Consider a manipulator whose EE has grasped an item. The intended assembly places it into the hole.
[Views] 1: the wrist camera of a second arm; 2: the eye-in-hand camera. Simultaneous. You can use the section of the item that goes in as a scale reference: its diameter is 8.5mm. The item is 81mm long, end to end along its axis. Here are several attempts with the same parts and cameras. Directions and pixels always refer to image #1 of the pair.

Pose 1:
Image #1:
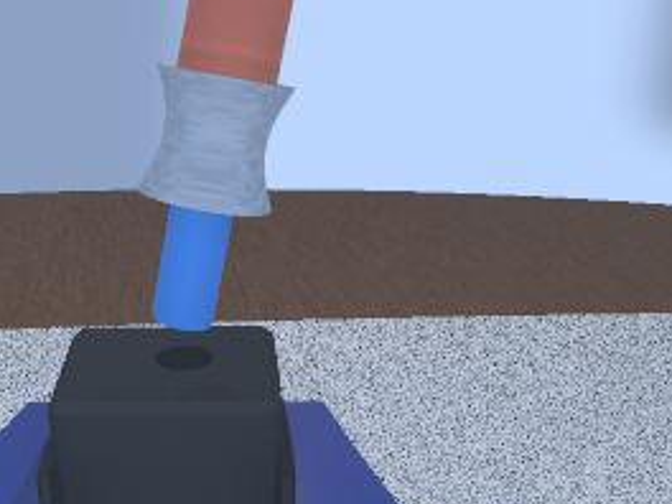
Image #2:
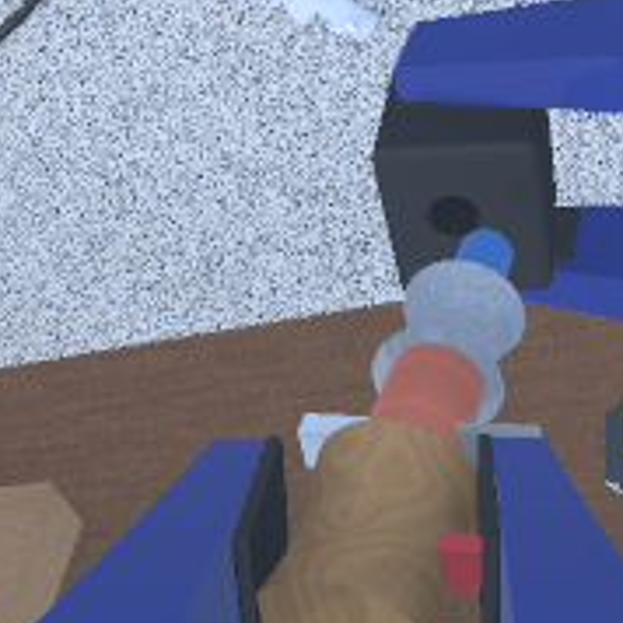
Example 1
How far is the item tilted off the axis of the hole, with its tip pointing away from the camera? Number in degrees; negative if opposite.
-5.4

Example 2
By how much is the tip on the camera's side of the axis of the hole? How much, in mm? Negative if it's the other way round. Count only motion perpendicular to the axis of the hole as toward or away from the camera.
6
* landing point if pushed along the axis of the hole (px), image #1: (183, 375)
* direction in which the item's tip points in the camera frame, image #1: [-0.18, 0.92, 0.35]

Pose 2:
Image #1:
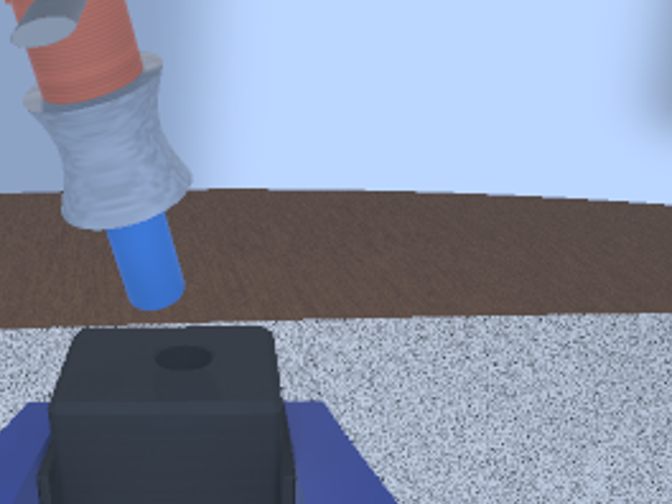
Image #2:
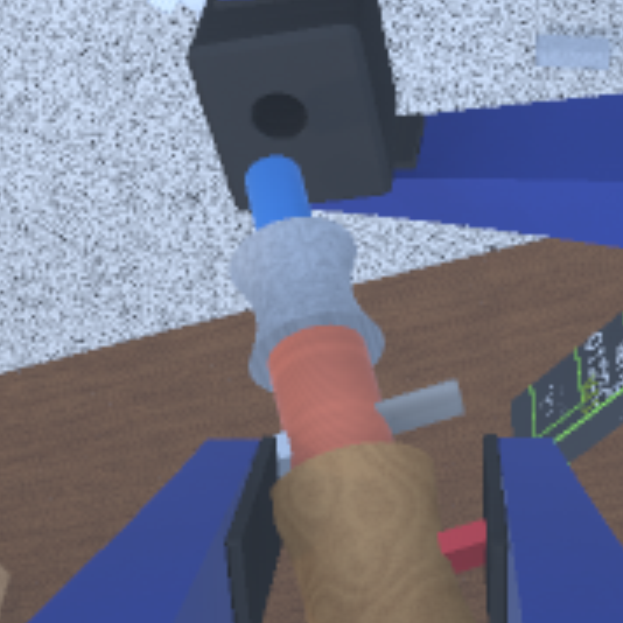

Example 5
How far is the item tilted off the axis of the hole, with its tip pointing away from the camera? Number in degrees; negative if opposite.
13.3

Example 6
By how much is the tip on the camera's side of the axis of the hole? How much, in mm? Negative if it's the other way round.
-1
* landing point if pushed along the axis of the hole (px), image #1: (160, 354)
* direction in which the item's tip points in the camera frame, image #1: [0.20, 0.74, 0.65]

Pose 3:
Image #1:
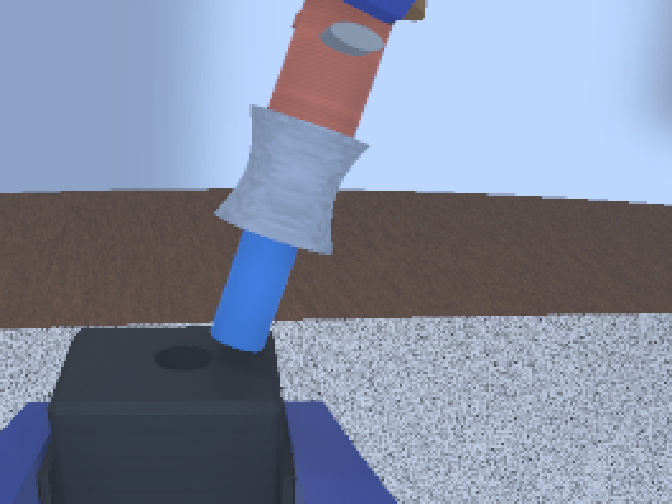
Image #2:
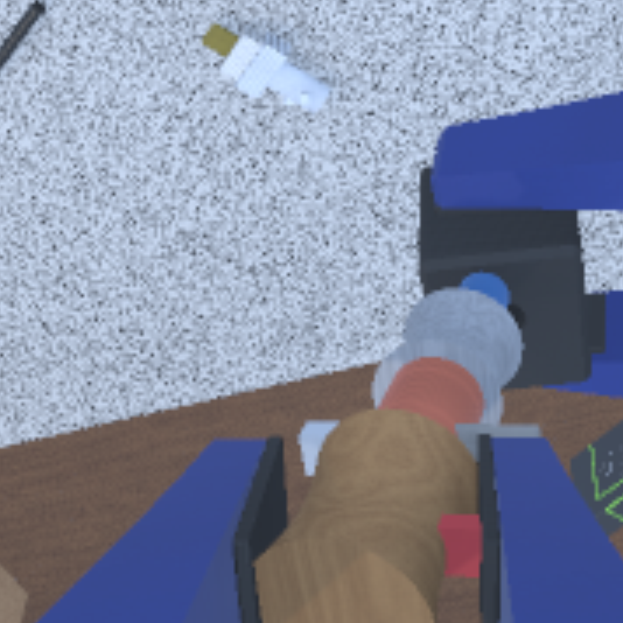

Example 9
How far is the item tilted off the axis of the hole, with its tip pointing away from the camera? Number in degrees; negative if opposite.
-10.5

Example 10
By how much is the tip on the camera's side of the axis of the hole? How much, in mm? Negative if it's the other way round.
-1
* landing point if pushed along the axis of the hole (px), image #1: (236, 350)
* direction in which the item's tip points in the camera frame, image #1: [-0.31, 0.91, 0.27]
